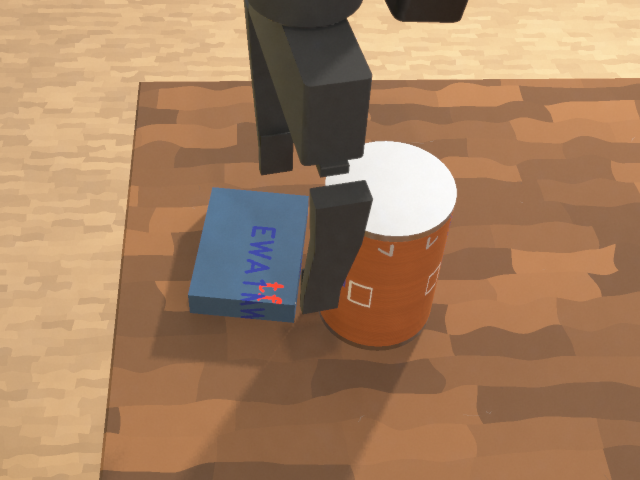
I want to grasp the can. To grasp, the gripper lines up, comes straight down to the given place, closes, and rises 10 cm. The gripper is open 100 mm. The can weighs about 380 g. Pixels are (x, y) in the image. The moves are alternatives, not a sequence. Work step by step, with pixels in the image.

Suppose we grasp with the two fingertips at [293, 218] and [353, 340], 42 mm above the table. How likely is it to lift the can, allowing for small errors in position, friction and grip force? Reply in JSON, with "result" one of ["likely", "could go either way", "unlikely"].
Way in: clear.
The fingers overlap it by 68 mm from their tips.
They meet a corner or a slope.
That's too steep for friction to hold.
Answer: {"result": "unlikely"}

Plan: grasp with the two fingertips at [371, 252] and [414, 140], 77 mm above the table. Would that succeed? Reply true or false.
Way in: a finger hits the can at [393, 218].
Answer: false

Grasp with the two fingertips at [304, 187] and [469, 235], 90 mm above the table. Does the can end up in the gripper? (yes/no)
Way in: clear.
The fingers overlap it by 20 mm from their tips.
Width at the pads: 73 mm
Once gripped, the pads press on it head-on.
Weight: about 380 g
Center of mass: [381, 249], 1 mm horizontally from the middle of where it's gripped
The pads can hold that.
Answer: yes

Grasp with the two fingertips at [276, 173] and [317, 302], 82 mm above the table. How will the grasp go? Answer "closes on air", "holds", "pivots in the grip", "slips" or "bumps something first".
Way in: clear.
Between the pads: nothing. They close 7 mm to the side of it.
Answer: closes on air

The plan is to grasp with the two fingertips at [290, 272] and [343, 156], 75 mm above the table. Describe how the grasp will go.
Way in: clear.
The fingers overlap it by 35 mm from their tips.
They meet a corner or a slope.
That's too steep for friction to hold.
Answer: It slips out as the fingers close.

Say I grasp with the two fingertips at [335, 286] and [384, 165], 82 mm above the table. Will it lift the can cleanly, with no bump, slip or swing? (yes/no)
Way in: clear.
The fingers overlap it by 28 mm from their tips.
Width at the pads: 72 mm
Once gripped, the pads press on it about 5° from head-on.
Weight: about 380 g
Center of mass: [381, 249], 13 mm horizontally from the middle of where it's gripped
The pads can hold that.
Answer: yes

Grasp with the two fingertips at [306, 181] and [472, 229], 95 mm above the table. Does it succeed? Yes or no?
Way in: clear.
The fingers overlap it by 15 mm from their tips.
Width at the pads: 73 mm
Once gripped, the pads press on it head-on.
Weight: about 380 g
Center of mass: [381, 249], 1 mm horizontally from the middle of where it's gripped
The pads can hold that.
Answer: Yes

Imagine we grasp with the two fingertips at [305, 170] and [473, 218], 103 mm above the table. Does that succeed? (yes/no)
Way in: clear.
The fingers overlap it by 7 mm from their tips.
Width at the pads: 73 mm
Once gripped, the pads press on it head-on.
Weight: about 380 g
Center of mass: [381, 249], 1 mm horizontally from the middle of where it's gripped
The pads can hold that.
Answer: yes
